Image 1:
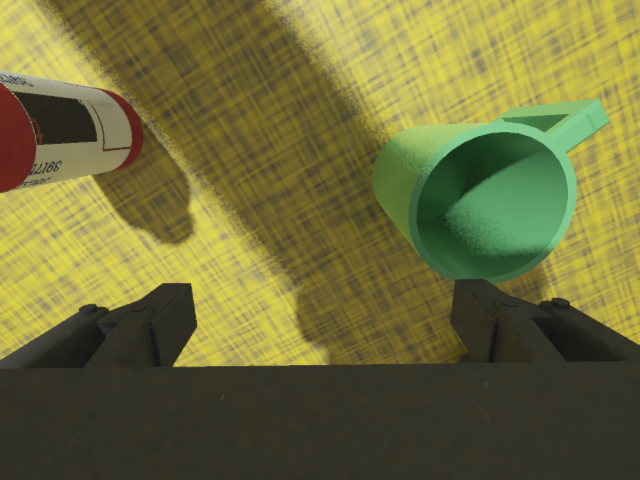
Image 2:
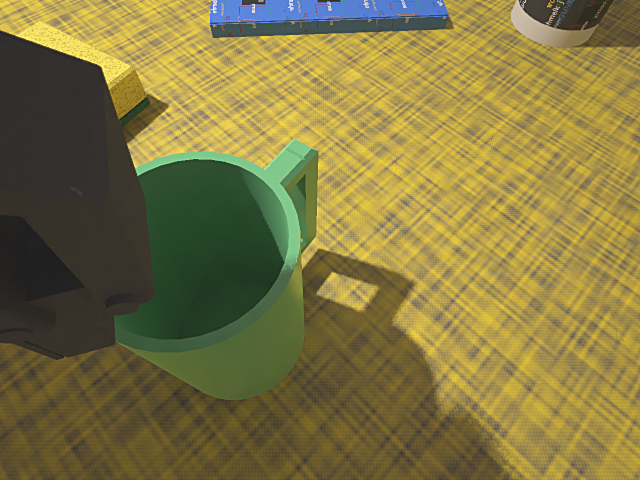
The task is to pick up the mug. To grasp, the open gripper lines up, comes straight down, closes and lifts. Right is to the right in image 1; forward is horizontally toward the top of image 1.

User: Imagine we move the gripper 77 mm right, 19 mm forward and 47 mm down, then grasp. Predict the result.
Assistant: It's held firmly, and lifts cleanly.

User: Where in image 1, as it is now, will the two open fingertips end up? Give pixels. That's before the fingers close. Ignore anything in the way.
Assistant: [383, 221] and [580, 218]
